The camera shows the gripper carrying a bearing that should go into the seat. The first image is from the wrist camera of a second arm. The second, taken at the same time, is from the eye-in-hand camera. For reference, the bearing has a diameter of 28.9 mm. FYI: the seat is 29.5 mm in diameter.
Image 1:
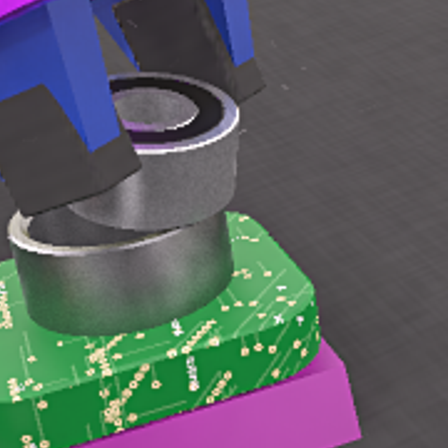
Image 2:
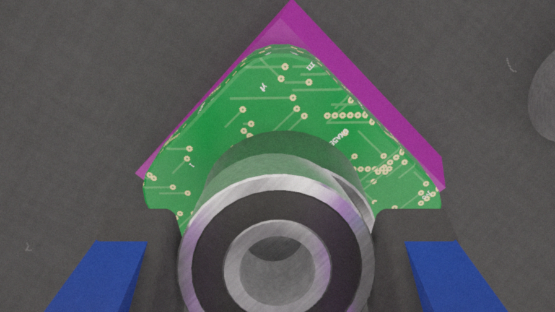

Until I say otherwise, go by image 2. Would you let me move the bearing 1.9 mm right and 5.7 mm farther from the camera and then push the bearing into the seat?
Not yet. Swing the bearing's rear end 2.7° left and 13.3° farther from the camera, pivoting on its leading end. Then make that move, and guide it straight in.
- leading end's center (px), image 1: [147, 182]
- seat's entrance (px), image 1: [116, 205]
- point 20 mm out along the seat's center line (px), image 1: [93, 90]
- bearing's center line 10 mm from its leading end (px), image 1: [147, 128]
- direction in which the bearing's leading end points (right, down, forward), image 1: [-0.09, 0.87, 0.48]
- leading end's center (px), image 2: [273, 233]
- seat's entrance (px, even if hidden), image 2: [284, 245]
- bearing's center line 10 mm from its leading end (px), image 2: [276, 259]
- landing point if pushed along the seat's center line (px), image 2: [273, 221]
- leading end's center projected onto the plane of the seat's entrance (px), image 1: [151, 202]

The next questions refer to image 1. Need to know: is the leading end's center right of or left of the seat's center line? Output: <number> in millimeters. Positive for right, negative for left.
5.7
